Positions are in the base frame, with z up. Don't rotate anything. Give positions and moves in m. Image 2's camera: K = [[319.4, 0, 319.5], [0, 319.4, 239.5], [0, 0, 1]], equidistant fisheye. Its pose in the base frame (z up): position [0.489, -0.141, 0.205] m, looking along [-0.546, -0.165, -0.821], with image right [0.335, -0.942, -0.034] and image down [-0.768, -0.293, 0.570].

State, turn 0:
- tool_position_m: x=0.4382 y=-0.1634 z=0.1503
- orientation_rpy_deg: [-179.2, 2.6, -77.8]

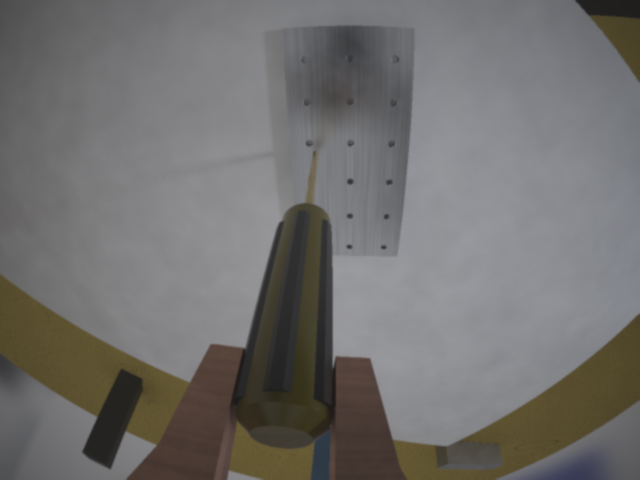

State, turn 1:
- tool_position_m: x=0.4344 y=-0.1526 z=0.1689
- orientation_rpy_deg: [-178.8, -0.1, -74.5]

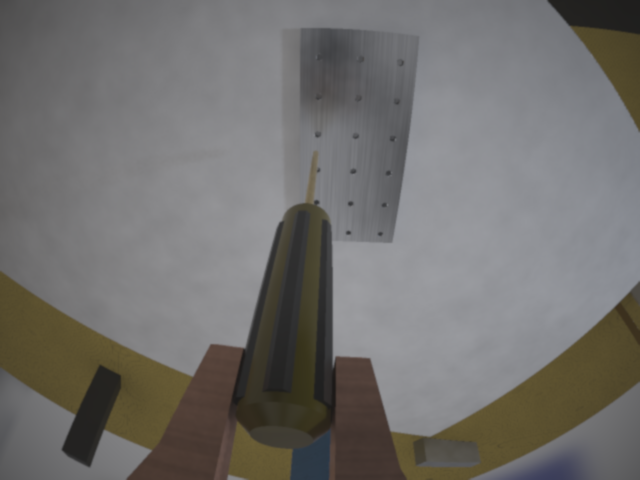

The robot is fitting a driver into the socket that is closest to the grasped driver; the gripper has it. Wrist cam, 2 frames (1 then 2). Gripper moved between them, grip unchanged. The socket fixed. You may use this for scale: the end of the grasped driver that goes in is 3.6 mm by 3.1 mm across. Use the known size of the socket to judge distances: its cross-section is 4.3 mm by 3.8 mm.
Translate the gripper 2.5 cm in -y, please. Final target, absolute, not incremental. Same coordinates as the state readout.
x=0.4344 y=-0.1776 z=0.1689
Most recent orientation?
[-178.8, -0.1, -74.5]
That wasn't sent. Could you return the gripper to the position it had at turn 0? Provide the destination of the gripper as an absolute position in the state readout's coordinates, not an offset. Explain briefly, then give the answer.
Now at x=0.4344 y=-0.1526 z=0.1689
Move by x=0.0038 y=-0.0108 z=-0.0186
x: 0.4344 + 0.0038 = 0.4382
y: -0.1526 - 0.0108 = -0.1634
z: 0.1689 - 0.0186 = 0.1503
Answer: x=0.4382 y=-0.1634 z=0.1503
